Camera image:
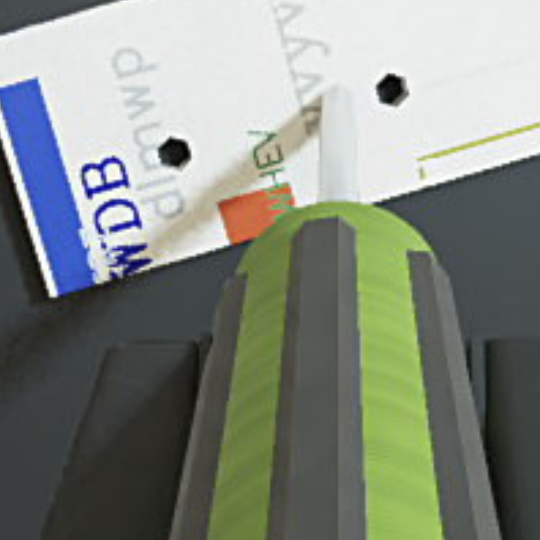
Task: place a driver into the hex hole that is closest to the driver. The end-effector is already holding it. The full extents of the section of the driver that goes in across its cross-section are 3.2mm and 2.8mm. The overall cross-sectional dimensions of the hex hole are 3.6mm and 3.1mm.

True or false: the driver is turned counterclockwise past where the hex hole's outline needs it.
False
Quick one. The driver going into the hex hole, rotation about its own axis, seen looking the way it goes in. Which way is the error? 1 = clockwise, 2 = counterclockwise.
1
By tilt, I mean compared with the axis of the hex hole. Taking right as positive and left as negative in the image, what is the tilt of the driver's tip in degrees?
8°
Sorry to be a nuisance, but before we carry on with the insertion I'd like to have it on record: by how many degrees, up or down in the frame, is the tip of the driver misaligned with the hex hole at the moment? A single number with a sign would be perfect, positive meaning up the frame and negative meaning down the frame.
+6°
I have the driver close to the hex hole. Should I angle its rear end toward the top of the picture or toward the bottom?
Top
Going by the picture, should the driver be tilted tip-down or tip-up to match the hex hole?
tip-down
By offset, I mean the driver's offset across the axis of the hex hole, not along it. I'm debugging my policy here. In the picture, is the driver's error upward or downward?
Downward
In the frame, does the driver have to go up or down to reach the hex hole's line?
It has to go up in the frame.
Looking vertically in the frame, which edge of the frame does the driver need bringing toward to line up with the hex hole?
The top edge
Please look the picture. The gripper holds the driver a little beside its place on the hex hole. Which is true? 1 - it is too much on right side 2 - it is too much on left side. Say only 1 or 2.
2
